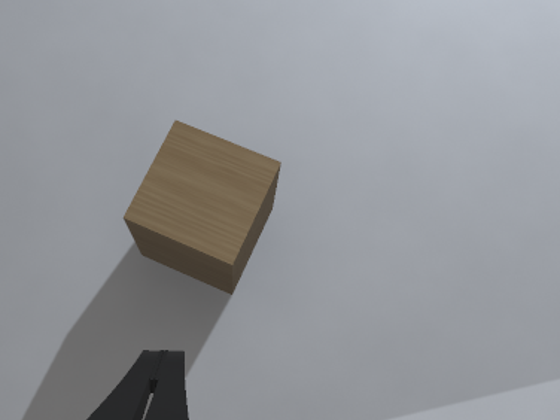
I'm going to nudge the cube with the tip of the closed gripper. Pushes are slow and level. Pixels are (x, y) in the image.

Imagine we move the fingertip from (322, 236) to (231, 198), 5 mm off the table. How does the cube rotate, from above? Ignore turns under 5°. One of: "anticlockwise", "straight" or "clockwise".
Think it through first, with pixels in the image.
In the image, it goes mostly left.
The center of mass is at (205, 212). Projected to the push's height, it's at (207, 227).
The push's line passes above the center of mass.
Pushing left, above the center of mass, turns it counterclockwise.
Answer: anticlockwise
